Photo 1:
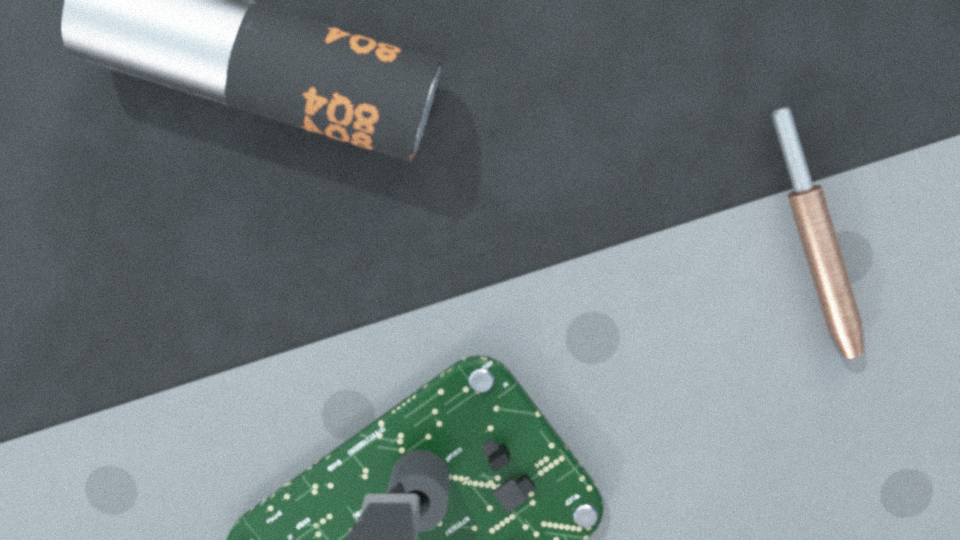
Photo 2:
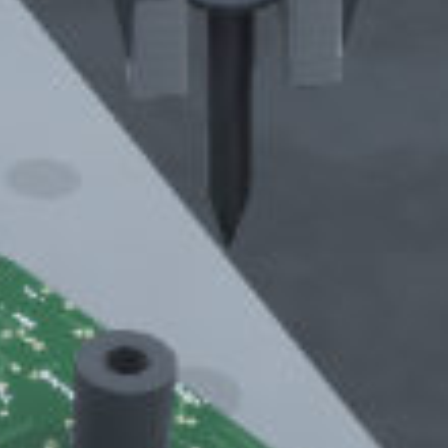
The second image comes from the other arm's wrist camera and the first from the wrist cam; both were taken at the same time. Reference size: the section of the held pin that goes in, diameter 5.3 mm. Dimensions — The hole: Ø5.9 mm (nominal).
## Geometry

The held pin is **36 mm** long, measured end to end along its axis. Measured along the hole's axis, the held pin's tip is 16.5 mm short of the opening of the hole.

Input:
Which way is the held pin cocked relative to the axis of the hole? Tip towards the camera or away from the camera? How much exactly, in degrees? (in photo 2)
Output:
0.9° away
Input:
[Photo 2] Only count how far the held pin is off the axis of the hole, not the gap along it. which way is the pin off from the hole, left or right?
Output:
right
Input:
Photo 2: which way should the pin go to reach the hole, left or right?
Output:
left
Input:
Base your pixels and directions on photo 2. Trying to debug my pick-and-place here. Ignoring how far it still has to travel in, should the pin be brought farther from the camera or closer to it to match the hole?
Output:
Closer
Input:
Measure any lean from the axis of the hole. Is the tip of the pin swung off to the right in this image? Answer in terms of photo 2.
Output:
Yes.
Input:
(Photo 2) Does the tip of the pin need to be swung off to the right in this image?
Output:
No.
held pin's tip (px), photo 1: (399, 483)
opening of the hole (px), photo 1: (416, 503)
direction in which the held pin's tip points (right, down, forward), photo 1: [0.00, -0.27, 0.96]
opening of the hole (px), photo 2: (126, 360)
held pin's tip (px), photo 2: (228, 244)
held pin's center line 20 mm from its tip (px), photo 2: (229, 104)
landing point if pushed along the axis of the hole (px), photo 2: (215, 351)
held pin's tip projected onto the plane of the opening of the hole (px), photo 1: (406, 450)
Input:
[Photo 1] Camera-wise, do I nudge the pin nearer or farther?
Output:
farther
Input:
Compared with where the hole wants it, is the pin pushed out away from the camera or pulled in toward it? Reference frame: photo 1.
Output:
Pulled in
